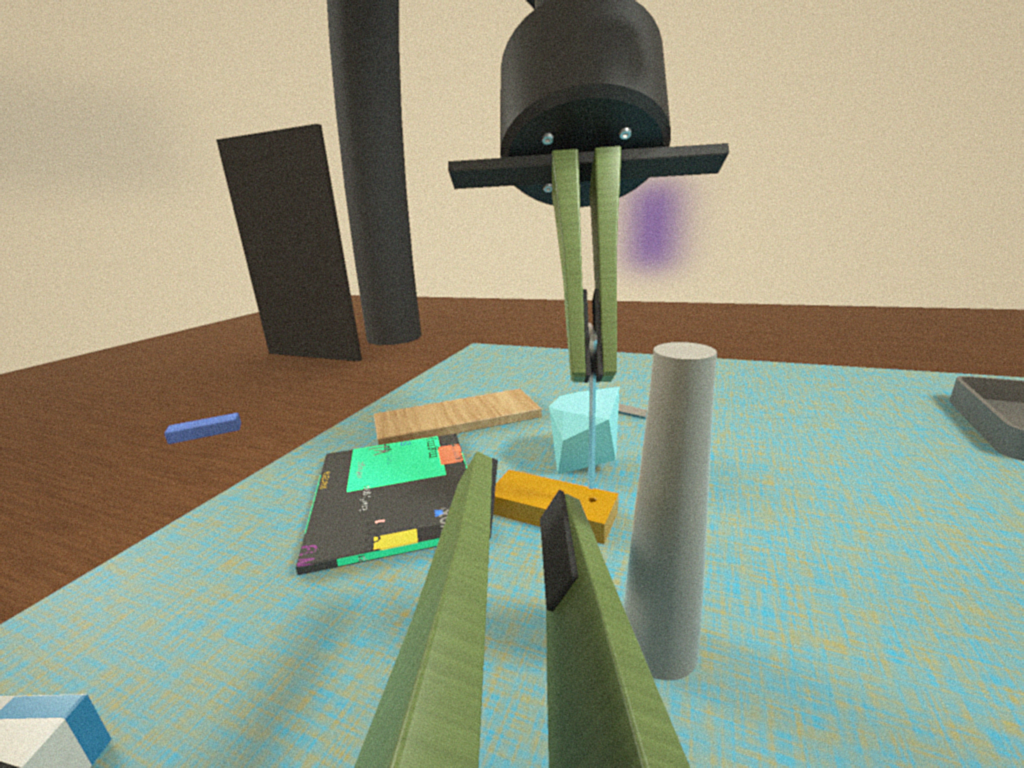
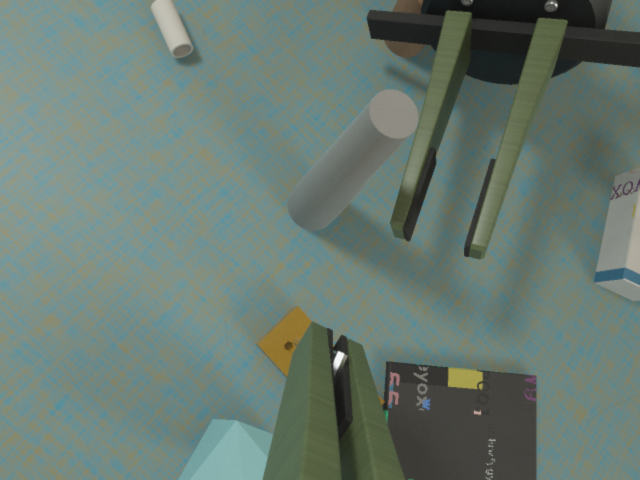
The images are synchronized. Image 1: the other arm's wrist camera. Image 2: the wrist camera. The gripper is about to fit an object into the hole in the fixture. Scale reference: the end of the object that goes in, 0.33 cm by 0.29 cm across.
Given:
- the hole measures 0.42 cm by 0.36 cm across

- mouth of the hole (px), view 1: [592, 499]
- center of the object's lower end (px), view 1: [591, 487]
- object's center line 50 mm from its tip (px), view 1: [592, 385]
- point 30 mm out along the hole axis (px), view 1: [593, 443]
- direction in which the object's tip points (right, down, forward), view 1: [0.04, 0.95, 0.31]
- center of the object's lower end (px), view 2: [296, 341]
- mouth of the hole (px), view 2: [288, 346]
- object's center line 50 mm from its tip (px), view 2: [322, 352]
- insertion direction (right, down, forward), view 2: [-0.24, 0.19, 0.95]
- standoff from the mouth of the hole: 8.3 mm
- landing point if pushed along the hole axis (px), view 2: [292, 341]
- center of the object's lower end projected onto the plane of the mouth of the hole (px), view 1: [591, 502]

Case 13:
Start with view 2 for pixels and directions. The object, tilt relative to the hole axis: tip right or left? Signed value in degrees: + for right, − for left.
1.2

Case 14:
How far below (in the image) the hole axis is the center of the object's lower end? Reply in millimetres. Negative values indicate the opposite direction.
-2.0

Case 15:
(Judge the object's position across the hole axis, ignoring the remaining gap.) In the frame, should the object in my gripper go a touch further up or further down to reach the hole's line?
down

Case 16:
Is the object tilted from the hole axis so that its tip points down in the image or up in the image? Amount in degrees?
up, 2.4°

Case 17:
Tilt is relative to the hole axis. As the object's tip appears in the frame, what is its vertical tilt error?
Tip tilted up

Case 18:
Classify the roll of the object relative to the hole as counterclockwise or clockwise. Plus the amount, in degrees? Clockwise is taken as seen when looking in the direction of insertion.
Hard to tell from this view: somewhere between 15.0° counterclockwise and 47.0° counterclockwise. A closer look or another angle would help.

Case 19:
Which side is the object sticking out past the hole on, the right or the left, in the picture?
right

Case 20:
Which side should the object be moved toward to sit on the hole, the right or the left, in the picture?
left

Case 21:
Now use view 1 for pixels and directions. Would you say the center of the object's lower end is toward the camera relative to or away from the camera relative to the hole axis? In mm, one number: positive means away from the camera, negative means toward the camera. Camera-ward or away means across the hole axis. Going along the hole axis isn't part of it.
-2.6

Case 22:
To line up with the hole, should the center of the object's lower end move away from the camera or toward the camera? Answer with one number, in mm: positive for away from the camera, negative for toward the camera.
2.6
